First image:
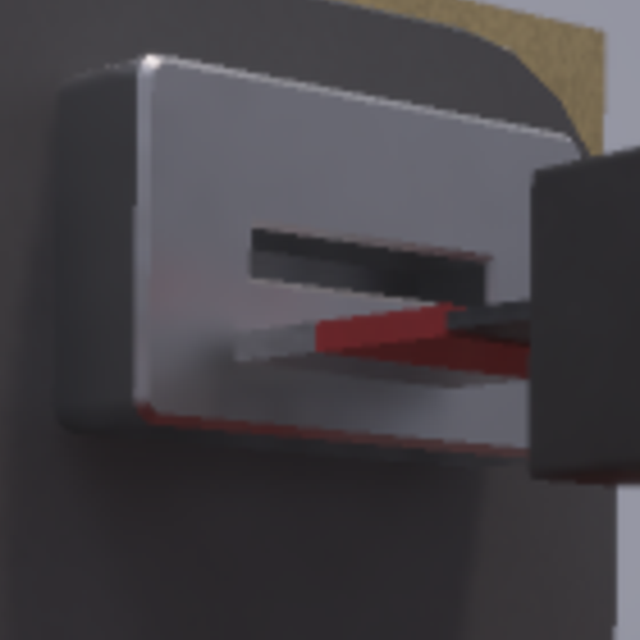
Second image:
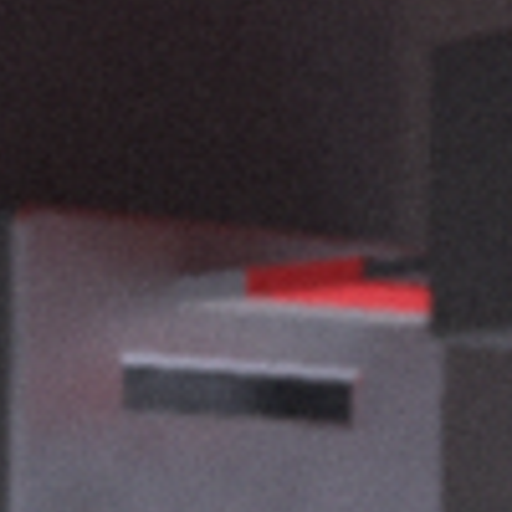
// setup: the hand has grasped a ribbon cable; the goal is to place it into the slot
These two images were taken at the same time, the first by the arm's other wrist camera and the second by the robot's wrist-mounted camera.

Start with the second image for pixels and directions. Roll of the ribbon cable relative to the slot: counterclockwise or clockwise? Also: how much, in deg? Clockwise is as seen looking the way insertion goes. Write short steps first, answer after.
Across its tip, its midline runs from [291, 315] to [291, 288]
Matched to the slot, that would run from [291, 315] to [291, 288]
So it's rolled about 0°
Answer: 0 degrees
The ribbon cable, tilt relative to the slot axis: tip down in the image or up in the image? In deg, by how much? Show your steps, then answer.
Tip at [291, 302]
10 mm back along its center line: [478, 282]
If it were straight, that would be at [485, 283]
The difference has a component of 1.4 px up in the image
At about 24.5 px/mm, that's 1.4 / 24.5 = 0.1 mm
Its rear end leans asin(0.1 / 10) = 1° that way, so its tip points down in the image
Answer: Down, 1 degree
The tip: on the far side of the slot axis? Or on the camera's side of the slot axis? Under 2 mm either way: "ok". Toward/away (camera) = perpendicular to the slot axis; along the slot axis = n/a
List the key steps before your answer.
The second image: tip at [291, 302], slot at [246, 393]
The first image: tip at [347, 361], slot at [377, 269]
Let g be the gap along the axis, d the offset away from the second image's camera, and s the offset downward in the second image
s ≈ -3.9 mm
In the second image it looks 2.1 mm out along the axis: 0.75 g + 0.66 d + 0.01 s = 2.1
In the first image it looks -1.6 mm out along the axis: 0.77 g - 0.64 d + 0.06 s = -1.6
Solving: g = 0.5 mm, d = 2.7 mm
Answer: Far side
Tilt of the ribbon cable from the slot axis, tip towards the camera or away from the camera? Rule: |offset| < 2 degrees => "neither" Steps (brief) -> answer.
If it were straight, the ribbon cable would be seen about 50° from end-on
It's seen about 47° from end-on
Its rear end leans 50 - 47 = 3° towards the camera, so its tip points away from the camera
Answer: Away
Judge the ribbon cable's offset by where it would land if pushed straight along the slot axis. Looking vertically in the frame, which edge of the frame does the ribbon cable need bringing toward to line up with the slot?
The bottom edge
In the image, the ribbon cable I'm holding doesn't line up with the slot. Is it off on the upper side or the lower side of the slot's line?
upper
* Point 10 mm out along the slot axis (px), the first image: [580, 235]
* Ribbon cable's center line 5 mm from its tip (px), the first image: [448, 349]
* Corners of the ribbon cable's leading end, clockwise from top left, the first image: [235, 332], [452, 361], [451, 388], [235, 362]
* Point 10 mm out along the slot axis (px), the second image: [438, 382]
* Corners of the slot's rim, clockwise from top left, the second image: [128, 361], [357, 378], [357, 423], [127, 410]
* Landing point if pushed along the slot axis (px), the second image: [283, 302]
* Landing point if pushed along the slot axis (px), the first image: [339, 362]
